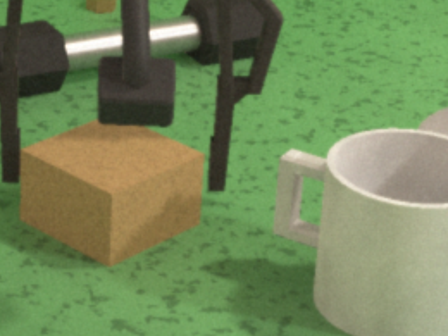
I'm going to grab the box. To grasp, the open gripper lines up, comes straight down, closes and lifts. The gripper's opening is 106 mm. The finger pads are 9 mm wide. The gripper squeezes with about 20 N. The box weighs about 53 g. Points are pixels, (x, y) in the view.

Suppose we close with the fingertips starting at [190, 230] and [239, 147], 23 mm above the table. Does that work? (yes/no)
no
